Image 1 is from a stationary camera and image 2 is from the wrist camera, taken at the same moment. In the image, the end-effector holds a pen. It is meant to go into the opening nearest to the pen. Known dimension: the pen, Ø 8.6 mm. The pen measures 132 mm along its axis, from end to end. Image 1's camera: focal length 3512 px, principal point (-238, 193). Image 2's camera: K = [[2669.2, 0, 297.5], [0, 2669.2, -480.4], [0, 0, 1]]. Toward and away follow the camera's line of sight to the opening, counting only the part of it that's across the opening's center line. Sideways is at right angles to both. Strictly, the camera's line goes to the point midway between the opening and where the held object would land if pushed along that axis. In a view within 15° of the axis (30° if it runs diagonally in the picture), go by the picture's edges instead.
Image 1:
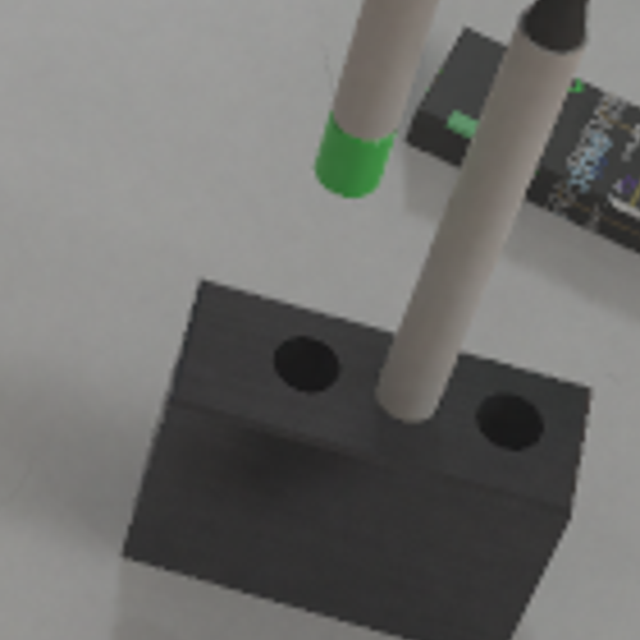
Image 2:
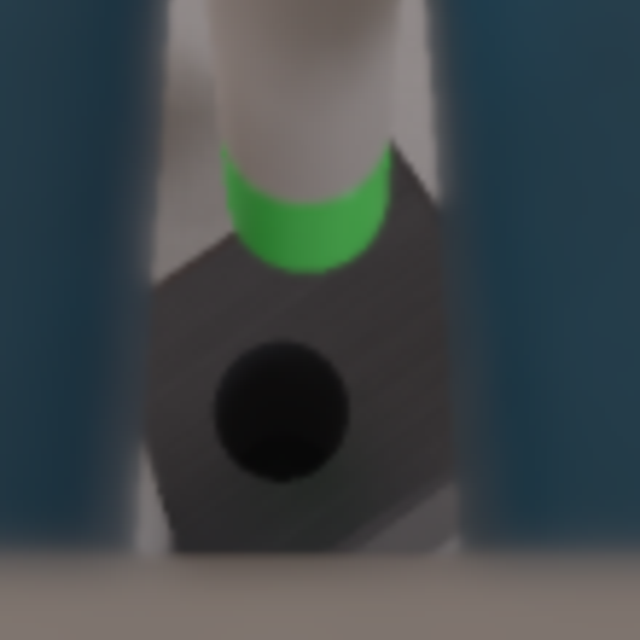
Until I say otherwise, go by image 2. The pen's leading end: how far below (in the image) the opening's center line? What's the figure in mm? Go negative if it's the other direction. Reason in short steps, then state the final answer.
Bottom at (306, 196), opening at (281, 410)
Gap along the axis ≈ 43.4 mm
Pushed straight in, it lands at (306, 353)
Its miss has a component of 56.8 px toward the top of the picture
Scale that way ≈ 15.27 px/mm
Offset = 56.8 / 15.27 = 3.7 mm
Final answer: -3.7
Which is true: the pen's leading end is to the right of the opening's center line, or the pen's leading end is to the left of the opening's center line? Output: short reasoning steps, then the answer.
Bottom at (306, 196), opening at (281, 410)
Gap along the axis ≈ 43.4 mm
Pushed straight in, it lands at (306, 353)
Its miss has a component of 24.7 px to the right
Scale that way ≈ 14.76 px/mm
Offset = 24.7 / 14.76 = 1.7 mm
Final answer: Right
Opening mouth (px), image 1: (306, 364)
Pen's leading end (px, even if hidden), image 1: (346, 174)
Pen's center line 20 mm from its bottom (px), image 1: (376, 78)
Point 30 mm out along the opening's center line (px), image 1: (353, 232)
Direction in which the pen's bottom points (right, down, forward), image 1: [-0.05, 0.58, 0.82]
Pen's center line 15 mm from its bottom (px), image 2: (305, 106)
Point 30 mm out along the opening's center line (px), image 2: (277, 319)
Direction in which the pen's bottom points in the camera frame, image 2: [0.01, 0.51, 0.86]
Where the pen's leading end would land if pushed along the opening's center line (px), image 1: (278, 370)
